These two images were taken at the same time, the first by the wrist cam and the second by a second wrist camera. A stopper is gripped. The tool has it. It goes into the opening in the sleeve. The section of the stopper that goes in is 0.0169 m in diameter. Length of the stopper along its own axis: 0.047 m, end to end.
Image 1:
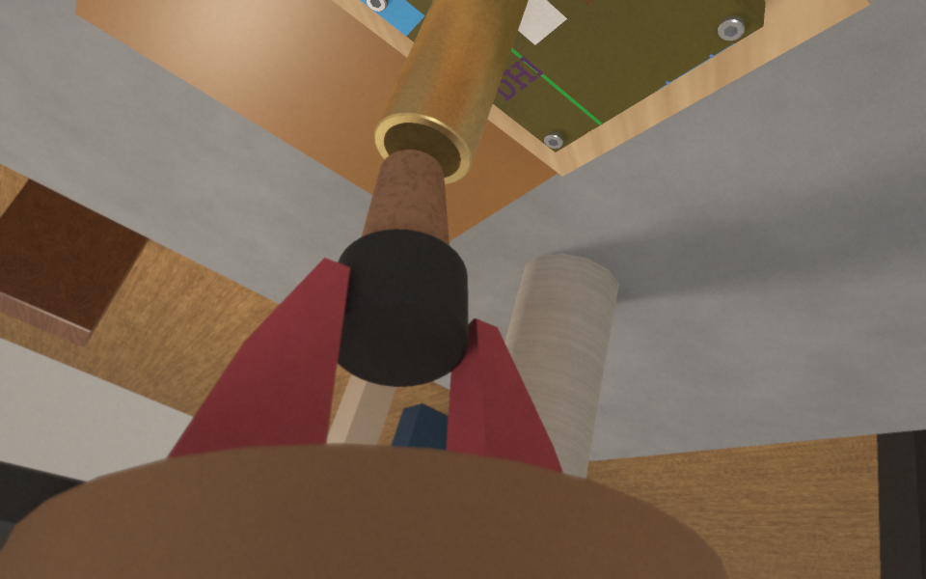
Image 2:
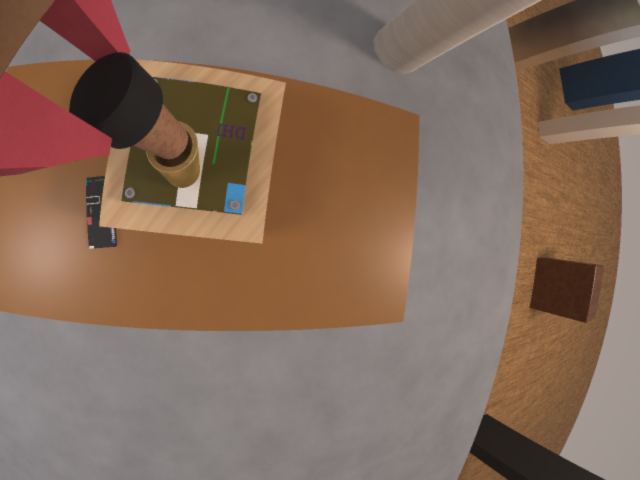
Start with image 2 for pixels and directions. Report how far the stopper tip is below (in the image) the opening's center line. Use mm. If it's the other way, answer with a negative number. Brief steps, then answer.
Leading end at [171, 142], opening at [171, 146]
Gap along the axis ≈ 6.6 mm
Pushed straight in, it lands at [173, 145]
Its miss has a component of 0.1 px up in the image
Scale that way ≈ 2.39 px/mm
Offset = 0.1 / 2.39 = 0.0 mm
Answer: 0.0
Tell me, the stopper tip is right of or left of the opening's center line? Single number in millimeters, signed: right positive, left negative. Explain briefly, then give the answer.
Leading end at [171, 142], opening at [171, 146]
Gap along the axis ≈ 6.6 mm
Pushed straight in, it lands at [173, 145]
Its miss has a component of 1.9 px right
Scale that way ≈ 2.37 px/mm
Offset = 1.9 / 2.37 = 0.8 mm
Answer: +0.8
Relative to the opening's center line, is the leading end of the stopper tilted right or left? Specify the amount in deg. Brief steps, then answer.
Leading end at [171, 142]
30 mm back along its center line: [130, 112]
If it were straight, that would be at [162, 118]
The difference has a component of 33.9 px left
At about 3.18 px/mm, that's 33.9 / 3.18 = 10.7 mm
Its tail end leans asin(10.7 / 30) = 21° that way, so its leading end points right
Answer: right, 21 deg
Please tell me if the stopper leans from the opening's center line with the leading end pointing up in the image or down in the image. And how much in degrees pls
down, 6 deg
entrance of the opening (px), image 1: [422, 152]
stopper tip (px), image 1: [411, 177]
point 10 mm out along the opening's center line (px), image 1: [407, 187]
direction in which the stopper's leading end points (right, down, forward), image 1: [0.00, -0.72, 0.70]
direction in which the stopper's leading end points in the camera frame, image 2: [-0.01, 0.02, 1.00]
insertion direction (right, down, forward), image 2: [-0.37, -0.08, 0.93]
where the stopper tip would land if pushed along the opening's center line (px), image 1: [420, 153]
